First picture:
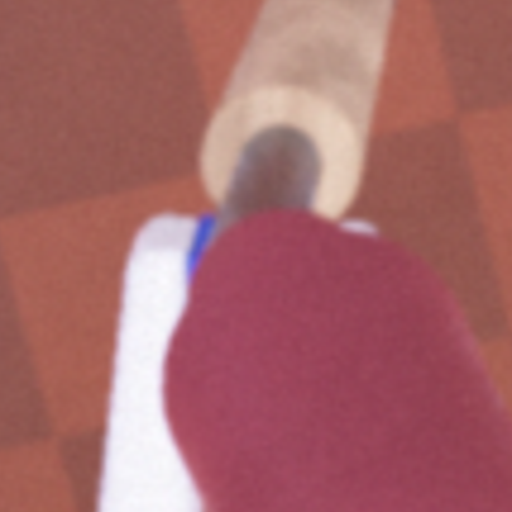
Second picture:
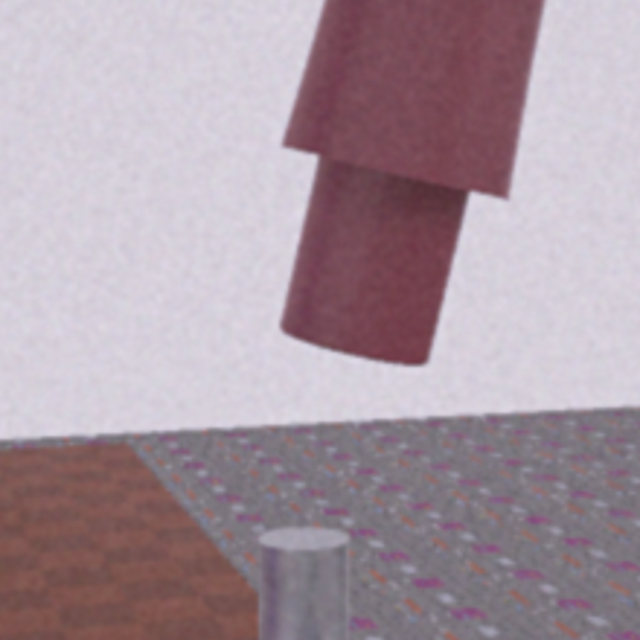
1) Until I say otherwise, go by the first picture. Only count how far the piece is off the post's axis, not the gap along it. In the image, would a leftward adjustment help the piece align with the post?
Yes
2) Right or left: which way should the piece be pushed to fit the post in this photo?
It should be pushed to the left.
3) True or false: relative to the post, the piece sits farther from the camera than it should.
False
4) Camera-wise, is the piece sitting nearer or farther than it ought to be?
nearer
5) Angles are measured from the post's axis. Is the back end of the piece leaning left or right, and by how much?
Right, 13°
